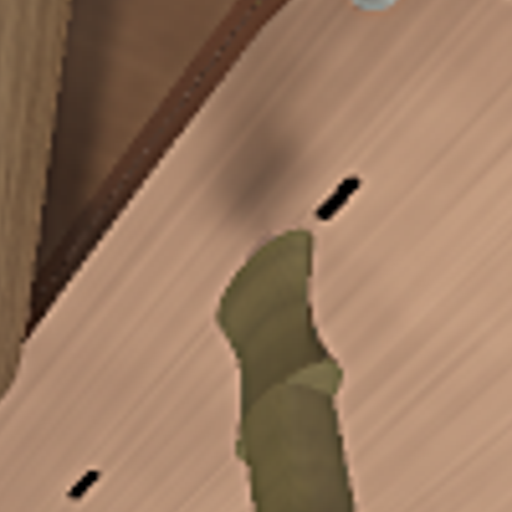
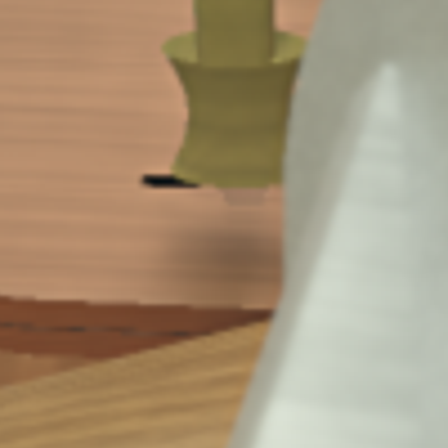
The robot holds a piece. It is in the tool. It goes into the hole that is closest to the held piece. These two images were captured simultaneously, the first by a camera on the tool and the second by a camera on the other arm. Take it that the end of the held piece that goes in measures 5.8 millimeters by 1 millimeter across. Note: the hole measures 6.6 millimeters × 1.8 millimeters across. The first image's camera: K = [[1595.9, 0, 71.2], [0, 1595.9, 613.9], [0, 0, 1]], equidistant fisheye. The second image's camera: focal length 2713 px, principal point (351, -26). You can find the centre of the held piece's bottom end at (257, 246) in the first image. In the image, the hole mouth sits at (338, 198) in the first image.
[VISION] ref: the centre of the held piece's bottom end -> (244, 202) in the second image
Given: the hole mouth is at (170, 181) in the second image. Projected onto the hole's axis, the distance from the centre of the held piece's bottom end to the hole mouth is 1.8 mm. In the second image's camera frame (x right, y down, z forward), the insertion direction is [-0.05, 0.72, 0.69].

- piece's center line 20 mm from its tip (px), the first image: (285, 399)
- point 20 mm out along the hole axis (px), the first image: (346, 350)
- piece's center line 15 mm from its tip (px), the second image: (239, 96)
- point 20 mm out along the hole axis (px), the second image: (170, 53)
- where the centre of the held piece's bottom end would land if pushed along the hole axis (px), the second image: (244, 213)
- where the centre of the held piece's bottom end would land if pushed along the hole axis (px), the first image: (257, 233)
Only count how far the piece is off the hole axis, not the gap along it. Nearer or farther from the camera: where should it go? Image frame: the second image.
farther
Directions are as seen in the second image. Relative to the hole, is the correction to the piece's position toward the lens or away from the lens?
Away from the lens
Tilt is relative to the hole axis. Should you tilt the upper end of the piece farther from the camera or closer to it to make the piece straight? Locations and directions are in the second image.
closer
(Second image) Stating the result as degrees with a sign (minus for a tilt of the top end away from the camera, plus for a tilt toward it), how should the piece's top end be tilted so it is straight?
+6°
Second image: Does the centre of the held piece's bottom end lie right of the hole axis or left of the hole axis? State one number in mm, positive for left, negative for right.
-8.0
